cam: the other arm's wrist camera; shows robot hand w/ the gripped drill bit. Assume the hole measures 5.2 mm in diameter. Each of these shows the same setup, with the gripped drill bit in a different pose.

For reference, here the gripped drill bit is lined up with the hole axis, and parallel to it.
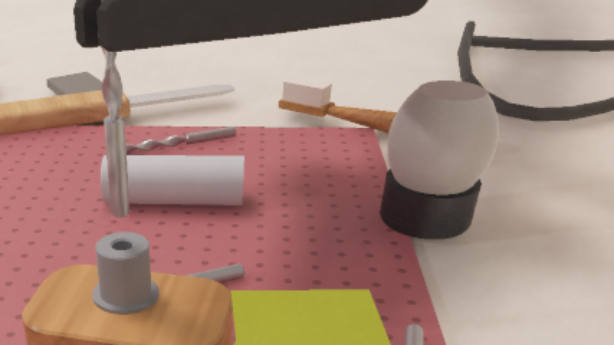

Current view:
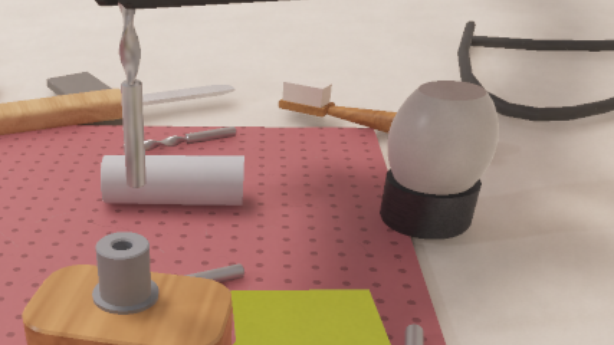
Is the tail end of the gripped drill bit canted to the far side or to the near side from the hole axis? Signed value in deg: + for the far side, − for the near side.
0

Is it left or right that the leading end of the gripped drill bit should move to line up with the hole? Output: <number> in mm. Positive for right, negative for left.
-4

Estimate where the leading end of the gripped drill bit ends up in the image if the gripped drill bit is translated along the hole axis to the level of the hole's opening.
(139, 246)

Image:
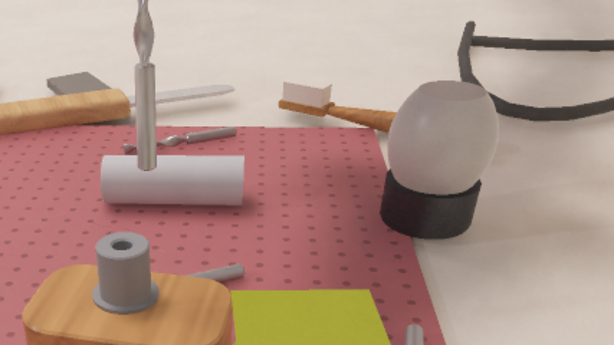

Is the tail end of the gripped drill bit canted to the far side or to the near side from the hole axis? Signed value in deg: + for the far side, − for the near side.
+4

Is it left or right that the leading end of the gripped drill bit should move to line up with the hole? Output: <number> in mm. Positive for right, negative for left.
-7

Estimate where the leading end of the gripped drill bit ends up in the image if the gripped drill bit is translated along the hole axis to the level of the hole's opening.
(149, 234)

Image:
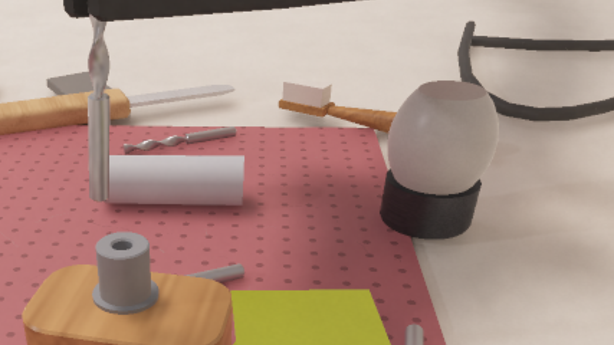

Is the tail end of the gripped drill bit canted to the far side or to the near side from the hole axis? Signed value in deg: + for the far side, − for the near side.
-1

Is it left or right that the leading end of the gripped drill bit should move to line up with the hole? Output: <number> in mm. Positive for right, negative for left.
+5

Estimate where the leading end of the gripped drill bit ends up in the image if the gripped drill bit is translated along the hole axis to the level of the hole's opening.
(104, 255)

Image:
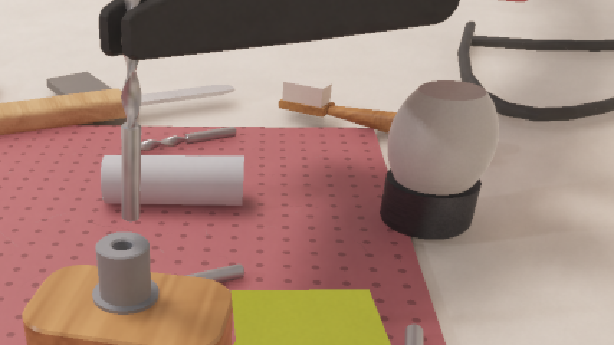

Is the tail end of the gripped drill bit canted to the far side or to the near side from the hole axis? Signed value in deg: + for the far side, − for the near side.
-1

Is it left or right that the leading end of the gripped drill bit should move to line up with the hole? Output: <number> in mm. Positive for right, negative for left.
-3

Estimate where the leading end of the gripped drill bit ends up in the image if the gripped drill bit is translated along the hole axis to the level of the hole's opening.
(132, 238)

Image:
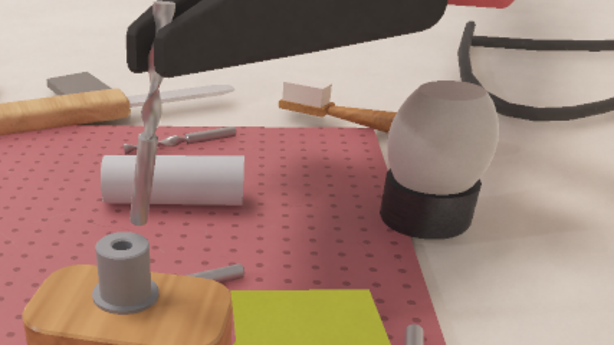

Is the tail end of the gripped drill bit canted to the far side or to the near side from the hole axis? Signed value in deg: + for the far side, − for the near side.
-6

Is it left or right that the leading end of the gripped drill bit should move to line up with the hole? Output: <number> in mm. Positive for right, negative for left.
-4

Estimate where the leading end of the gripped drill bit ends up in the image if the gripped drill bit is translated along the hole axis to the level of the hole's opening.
(138, 232)

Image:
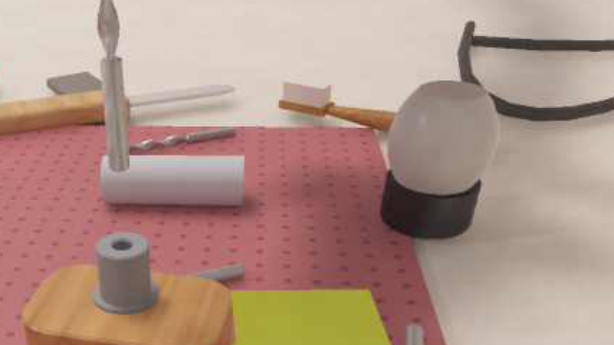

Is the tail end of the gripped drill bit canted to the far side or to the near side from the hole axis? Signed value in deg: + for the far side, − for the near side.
+4

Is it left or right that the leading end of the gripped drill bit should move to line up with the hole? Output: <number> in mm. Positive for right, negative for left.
-1

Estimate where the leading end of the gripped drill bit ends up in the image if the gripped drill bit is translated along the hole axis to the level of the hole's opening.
(125, 253)

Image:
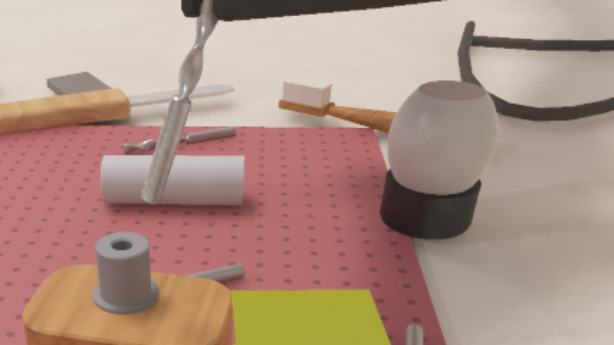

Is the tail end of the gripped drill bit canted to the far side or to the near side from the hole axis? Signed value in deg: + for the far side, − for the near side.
+4

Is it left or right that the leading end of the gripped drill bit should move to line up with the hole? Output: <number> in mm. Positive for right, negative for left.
-7

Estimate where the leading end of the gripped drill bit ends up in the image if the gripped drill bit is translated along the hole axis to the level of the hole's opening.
(152, 257)
